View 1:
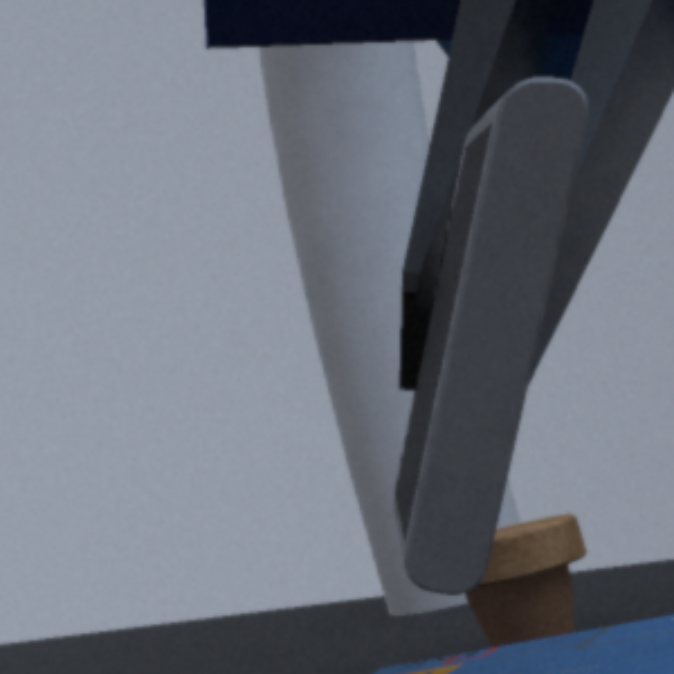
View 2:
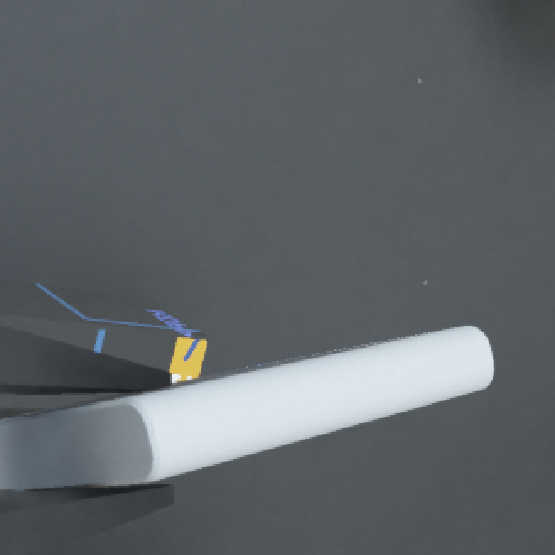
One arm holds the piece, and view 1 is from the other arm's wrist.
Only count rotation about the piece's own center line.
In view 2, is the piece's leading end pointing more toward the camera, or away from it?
away
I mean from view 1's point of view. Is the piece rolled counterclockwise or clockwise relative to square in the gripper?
clockwise
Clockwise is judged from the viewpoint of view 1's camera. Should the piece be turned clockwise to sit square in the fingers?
no
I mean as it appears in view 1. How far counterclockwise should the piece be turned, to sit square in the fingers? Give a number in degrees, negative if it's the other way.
4
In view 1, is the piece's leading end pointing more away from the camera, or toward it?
toward
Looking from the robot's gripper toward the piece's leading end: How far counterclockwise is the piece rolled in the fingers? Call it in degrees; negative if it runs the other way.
4
